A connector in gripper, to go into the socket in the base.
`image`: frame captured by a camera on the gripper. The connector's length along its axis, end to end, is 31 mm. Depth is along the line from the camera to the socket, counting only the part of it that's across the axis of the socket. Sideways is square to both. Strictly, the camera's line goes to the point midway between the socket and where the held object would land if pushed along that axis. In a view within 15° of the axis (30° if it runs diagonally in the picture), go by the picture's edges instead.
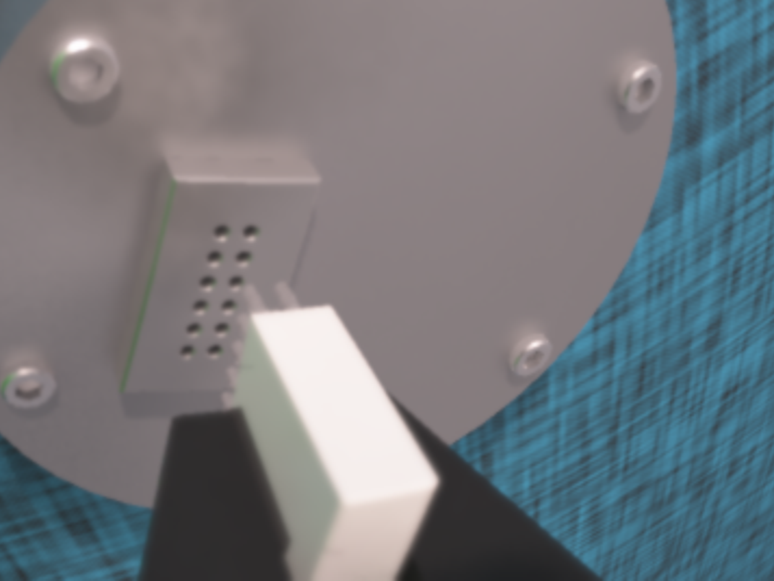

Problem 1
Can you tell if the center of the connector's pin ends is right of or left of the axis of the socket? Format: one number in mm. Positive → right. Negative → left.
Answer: 0.6
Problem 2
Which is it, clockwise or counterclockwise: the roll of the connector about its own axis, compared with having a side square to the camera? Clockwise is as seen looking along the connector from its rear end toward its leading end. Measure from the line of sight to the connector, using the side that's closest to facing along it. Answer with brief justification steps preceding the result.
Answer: Across its leading end, its midline runs from (228, 359) to (272, 355)
Square to the camera, that would run from (229, 368) to (271, 346)
So it's rolled about 28° clockwise
Answer: clockwise
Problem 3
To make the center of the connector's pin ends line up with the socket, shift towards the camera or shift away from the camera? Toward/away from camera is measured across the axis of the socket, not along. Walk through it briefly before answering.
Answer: Leading end at (250, 357), socket at (218, 295)
Gap along the axis ≈ 12.4 mm
Pushed straight in, it lands at (220, 286)
Its miss has a component of 6.7 px towards the camera
Scale that way ≈ 6.3 px/mm
Offset = 6.7 / 6.3 = 1.1 mm
Answer: away
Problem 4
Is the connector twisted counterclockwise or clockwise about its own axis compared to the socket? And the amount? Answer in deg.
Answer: 5 deg counterclockwise
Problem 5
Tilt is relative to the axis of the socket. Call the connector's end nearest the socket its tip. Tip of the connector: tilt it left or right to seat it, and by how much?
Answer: Right by 2°
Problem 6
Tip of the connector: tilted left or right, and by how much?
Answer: Left by 2°
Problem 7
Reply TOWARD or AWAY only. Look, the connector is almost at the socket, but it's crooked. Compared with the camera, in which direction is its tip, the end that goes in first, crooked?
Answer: AWAY
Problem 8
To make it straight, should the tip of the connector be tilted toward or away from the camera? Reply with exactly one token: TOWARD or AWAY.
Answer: TOWARD
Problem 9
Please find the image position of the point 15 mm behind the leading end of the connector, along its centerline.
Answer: (295, 454)
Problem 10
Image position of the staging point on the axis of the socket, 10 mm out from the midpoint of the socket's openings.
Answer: (241, 351)
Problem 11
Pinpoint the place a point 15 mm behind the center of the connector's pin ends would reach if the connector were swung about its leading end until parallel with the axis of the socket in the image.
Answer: (292, 460)
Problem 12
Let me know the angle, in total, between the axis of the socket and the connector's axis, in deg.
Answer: 3
